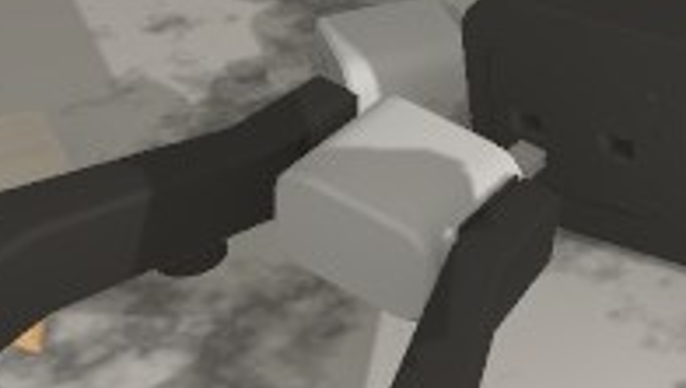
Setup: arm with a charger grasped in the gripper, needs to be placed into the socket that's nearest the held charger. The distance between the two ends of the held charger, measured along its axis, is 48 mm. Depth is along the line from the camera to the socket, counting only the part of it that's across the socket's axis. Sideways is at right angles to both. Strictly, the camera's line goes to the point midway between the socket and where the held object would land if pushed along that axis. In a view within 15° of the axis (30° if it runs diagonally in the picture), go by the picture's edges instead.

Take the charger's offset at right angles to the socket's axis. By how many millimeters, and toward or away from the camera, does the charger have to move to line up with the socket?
10.4 mm toward the camera.
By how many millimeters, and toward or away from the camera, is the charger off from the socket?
10.4 mm away from the camera.
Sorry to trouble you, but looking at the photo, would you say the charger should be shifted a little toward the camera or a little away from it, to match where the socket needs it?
toward
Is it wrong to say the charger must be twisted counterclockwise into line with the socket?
No
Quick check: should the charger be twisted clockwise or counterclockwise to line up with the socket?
counterclockwise
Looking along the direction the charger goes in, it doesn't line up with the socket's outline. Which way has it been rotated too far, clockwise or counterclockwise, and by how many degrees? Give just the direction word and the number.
clockwise 12.5
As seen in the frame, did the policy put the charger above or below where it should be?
Above
